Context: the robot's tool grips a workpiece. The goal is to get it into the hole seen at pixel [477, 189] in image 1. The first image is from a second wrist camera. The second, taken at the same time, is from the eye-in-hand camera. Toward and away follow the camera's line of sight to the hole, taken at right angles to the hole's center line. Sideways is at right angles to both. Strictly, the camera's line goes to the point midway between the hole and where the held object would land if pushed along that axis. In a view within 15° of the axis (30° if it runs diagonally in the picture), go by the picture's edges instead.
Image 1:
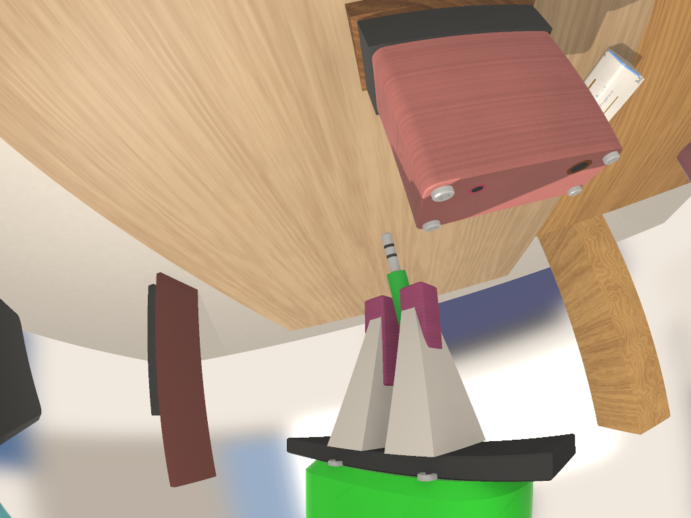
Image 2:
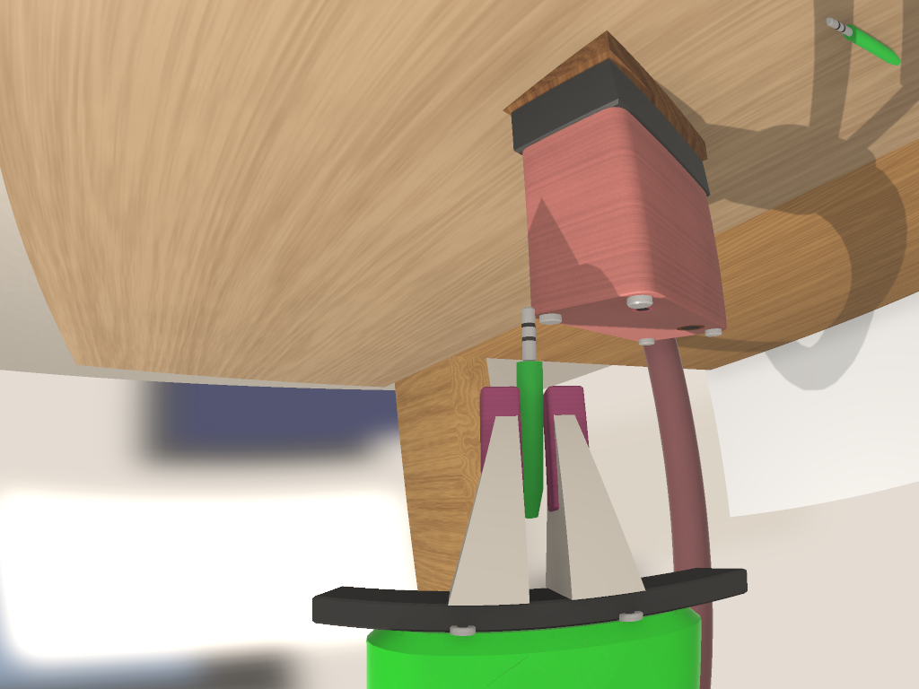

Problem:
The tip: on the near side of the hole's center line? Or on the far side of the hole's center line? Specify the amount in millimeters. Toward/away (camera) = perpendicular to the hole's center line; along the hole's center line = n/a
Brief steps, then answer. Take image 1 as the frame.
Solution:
Image 1: tip at [385, 233], hole at [477, 189]
Image 2: tip at [527, 307], hole at [642, 309]
Let g be the gap along the axis, d the offset away from image 1's camera, and s the offset to the right in image 1
s ≈ -32.8 mm
In image 1 it looks 3.2 mm out along the axis: 0.95 g + 0.32 d + 0.05 s = 3.2
In image 2 it looks -28.9 mm across the axis (right is positive): -0.8 d + 0.6 s = -28.9
Solving: g = 1.2 mm, d = 11.5 mm
Answer: 11.5 mm to the far side
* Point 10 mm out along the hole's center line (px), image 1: [488, 219]
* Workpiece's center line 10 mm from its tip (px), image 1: [393, 261]
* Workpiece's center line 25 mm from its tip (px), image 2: [530, 406]
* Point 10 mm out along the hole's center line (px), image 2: [645, 344]
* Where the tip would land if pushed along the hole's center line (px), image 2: [527, 302]
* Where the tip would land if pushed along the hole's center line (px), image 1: [384, 230]

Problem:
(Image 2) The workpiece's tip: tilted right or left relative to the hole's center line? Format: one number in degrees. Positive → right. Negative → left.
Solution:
0
